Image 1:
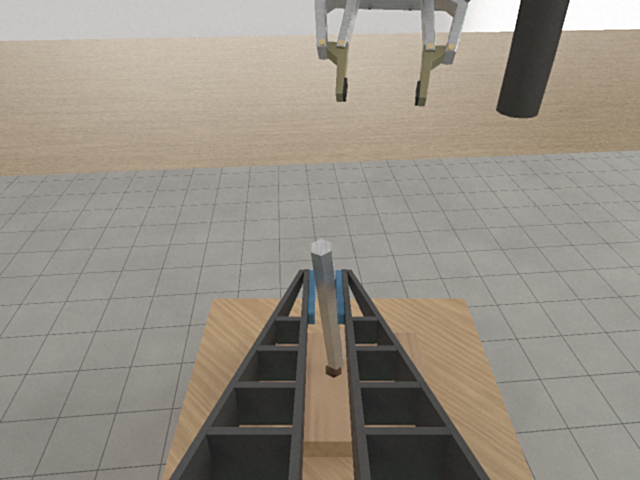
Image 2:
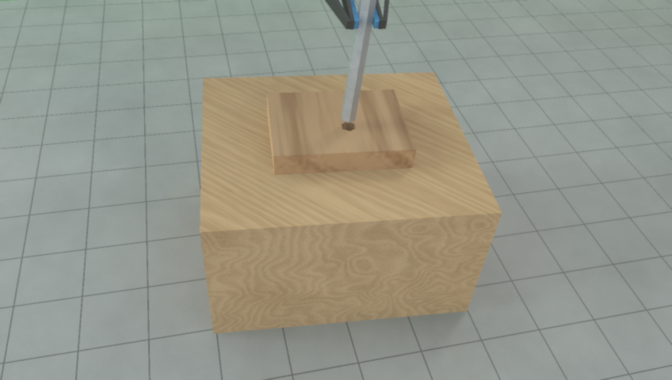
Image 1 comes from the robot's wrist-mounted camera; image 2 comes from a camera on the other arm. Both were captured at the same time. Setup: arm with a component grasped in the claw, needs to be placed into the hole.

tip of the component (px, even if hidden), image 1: (335, 362)
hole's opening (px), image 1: (333, 369)
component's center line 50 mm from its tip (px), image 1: (326, 288)
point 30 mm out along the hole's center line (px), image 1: (334, 323)
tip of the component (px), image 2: (347, 119)
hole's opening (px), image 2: (348, 126)
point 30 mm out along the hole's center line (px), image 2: (353, 76)
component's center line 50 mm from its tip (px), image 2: (363, 25)
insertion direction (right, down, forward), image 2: [-0.06, 0.73, 0.68]
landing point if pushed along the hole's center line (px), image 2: (346, 127)
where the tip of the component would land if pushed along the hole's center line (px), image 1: (335, 368)
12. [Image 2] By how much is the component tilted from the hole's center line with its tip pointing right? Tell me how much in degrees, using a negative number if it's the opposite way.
-4
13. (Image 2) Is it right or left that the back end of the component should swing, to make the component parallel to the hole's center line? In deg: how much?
left, 4 degrees
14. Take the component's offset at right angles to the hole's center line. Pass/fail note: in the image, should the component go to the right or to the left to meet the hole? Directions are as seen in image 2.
To the right
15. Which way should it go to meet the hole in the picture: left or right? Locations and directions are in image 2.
Right
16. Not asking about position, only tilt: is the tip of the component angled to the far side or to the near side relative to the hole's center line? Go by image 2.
near side
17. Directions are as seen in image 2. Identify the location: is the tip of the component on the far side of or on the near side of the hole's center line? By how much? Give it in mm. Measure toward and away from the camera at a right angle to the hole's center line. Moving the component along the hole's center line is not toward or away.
near side, 0.8 mm
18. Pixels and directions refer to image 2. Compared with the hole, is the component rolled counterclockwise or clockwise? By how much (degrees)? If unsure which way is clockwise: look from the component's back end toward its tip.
0 degrees
